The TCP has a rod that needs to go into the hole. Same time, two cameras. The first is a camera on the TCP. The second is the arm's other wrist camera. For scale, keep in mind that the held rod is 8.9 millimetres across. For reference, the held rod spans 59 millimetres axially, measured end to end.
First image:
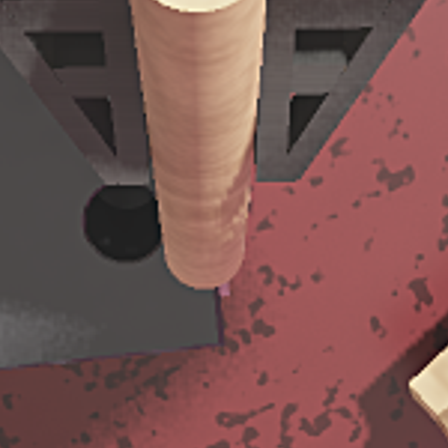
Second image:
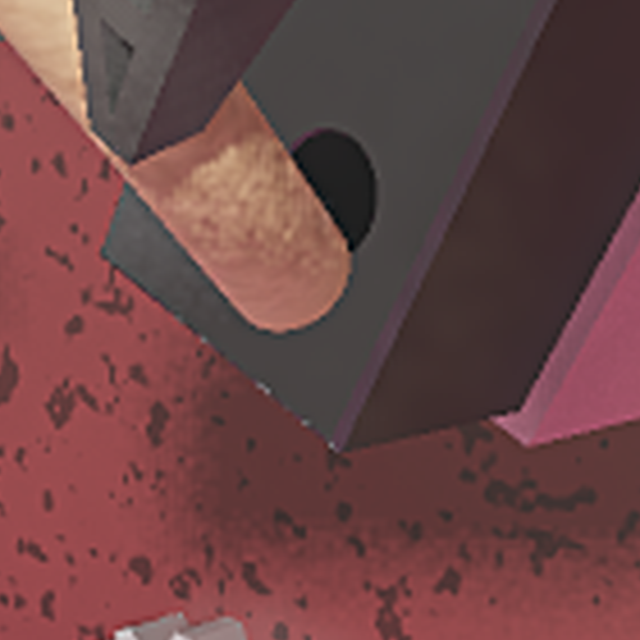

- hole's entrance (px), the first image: (124, 223)
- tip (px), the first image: (204, 249)
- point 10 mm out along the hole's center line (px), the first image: (124, 246)
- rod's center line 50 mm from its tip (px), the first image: (198, 17)
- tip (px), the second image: (289, 272)
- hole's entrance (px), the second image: (324, 195)
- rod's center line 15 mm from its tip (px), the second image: (213, 171)
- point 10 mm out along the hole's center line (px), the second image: (240, 201)
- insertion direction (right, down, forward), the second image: [0.70, -0.22, 0.68]
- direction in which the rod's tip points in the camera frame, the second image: [0.40, 0.24, 0.89]
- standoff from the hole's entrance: 13.7 mm
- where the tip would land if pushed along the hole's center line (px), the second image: (404, 258)
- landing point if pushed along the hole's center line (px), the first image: (198, 217)
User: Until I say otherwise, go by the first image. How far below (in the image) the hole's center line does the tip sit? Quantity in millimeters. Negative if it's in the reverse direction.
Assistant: -0.5
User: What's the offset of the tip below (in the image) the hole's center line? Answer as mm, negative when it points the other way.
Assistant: -0.5
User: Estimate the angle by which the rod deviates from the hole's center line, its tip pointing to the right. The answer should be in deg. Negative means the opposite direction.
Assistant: 2
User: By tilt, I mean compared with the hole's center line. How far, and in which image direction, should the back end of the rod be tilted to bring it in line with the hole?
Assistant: 2° to the right
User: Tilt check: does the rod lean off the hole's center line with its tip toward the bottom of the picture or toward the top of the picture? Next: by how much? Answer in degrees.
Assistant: down, 34 degrees
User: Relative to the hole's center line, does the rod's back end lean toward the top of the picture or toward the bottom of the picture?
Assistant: up
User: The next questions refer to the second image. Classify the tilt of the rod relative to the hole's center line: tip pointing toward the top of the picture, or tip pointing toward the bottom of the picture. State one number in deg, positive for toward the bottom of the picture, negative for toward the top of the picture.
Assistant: 27
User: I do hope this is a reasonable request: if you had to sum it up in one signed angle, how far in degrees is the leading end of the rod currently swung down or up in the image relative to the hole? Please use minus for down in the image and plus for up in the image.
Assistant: -27°
